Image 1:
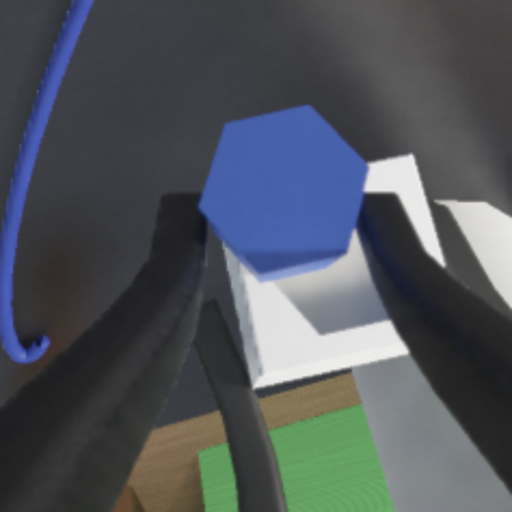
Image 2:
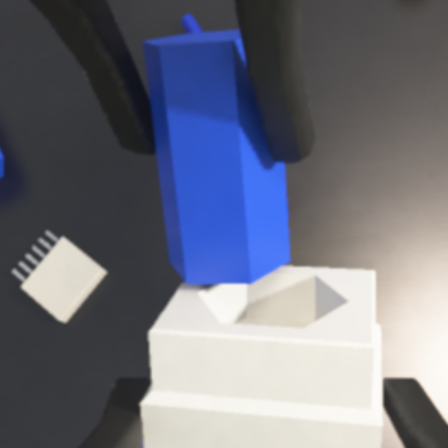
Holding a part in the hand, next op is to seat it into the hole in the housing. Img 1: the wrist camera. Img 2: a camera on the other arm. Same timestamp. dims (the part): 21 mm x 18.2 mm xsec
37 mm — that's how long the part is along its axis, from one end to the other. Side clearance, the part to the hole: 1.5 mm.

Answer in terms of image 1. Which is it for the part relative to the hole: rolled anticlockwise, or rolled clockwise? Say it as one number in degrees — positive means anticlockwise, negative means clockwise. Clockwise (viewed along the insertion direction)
1
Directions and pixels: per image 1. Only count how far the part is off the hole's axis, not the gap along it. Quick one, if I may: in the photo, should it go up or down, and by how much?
Down, 6.0 mm
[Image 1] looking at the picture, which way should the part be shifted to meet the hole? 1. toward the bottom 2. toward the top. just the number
1
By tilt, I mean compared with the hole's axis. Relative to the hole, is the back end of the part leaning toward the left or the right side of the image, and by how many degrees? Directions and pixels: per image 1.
Toward the left side, 2 degrees
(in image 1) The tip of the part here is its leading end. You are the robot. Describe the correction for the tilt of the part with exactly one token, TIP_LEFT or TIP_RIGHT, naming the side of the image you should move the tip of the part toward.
TIP_LEFT
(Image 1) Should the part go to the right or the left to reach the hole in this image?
The right
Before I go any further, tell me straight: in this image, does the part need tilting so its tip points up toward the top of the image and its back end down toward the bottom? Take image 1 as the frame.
No
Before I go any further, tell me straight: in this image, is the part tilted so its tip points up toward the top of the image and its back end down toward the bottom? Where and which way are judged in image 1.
Yes
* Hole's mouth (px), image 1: (341, 259)
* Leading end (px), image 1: (279, 218)
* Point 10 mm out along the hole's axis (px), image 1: (349, 251)
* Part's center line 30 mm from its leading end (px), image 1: (283, 194)
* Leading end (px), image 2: (228, 261)
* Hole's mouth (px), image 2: (272, 297)
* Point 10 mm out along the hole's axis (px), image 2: (271, 237)
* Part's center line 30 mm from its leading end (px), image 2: (212, 84)
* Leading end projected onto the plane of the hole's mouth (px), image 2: (229, 276)
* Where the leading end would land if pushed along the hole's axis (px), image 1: (278, 221)
